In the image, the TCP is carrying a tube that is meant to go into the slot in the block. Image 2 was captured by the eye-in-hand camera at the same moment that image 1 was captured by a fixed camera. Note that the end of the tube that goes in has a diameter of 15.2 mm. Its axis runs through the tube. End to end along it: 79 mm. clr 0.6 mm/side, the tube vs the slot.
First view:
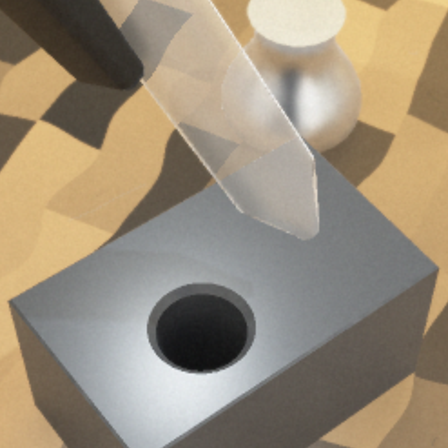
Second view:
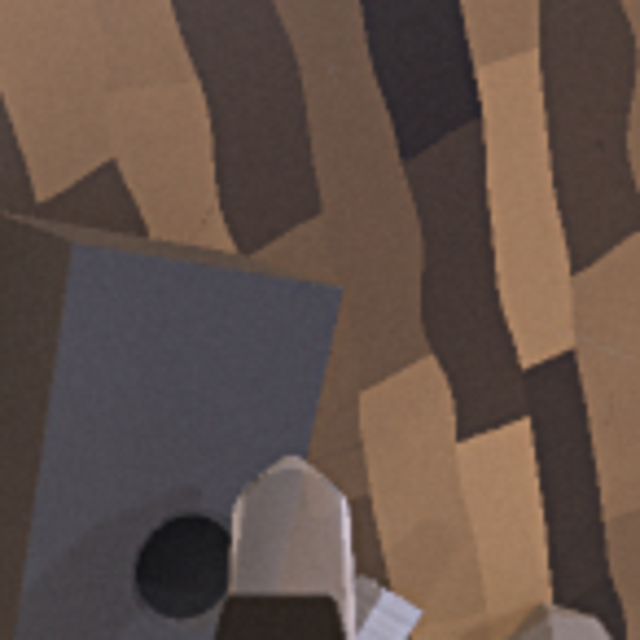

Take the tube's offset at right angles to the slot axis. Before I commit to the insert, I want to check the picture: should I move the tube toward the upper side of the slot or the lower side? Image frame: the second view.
Move it toward the lower side in the picture.
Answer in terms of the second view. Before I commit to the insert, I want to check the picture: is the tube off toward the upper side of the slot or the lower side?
It's off toward the upper side in the picture.
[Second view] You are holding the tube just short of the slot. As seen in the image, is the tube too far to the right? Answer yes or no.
Yes
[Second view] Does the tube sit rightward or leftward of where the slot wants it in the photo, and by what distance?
Rightward, 8.1 mm
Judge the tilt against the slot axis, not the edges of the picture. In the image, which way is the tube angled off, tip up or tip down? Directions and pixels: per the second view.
Tip up
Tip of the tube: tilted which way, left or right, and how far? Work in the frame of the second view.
24° to the right
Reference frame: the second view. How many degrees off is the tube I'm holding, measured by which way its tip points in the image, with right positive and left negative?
24°
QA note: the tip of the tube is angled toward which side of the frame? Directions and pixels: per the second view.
Right
